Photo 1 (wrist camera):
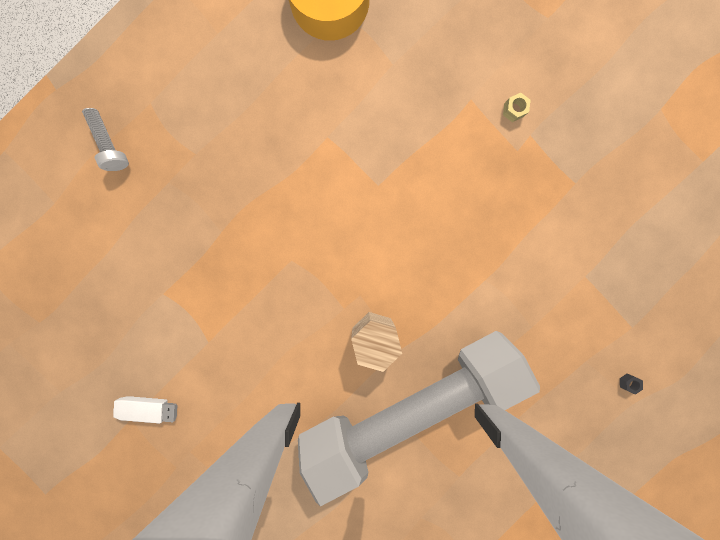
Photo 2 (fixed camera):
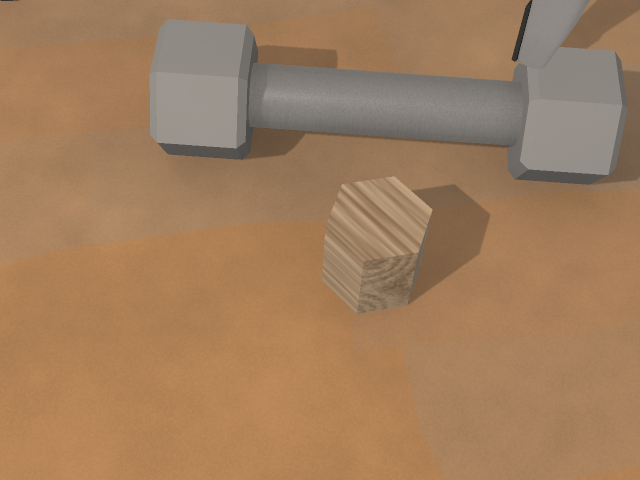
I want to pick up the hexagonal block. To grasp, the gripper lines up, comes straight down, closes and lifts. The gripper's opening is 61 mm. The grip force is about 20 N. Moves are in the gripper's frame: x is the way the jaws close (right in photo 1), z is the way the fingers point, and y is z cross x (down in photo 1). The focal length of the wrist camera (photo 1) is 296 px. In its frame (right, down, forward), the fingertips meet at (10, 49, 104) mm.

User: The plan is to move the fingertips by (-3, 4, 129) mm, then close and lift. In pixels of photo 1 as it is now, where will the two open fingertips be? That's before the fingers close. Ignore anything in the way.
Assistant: (329, 331) and (407, 331)

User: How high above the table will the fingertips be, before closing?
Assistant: 7 mm

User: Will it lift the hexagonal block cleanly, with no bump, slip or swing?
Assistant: Yes

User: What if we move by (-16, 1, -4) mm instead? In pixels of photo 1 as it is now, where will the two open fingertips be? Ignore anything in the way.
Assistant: (251, 418) and (432, 419)

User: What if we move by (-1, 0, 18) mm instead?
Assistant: (307, 386) and (456, 387)

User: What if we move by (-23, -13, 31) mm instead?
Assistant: (264, 346) and (398, 347)

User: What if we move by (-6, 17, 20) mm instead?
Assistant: (296, 425) and (441, 426)

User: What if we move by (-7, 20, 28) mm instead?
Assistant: (298, 420) and (434, 420)

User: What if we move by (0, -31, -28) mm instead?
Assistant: (278, 344) and (518, 345)

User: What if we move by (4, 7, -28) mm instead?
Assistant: (292, 492) and (530, 493)

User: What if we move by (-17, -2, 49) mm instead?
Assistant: (286, 356) and (404, 357)
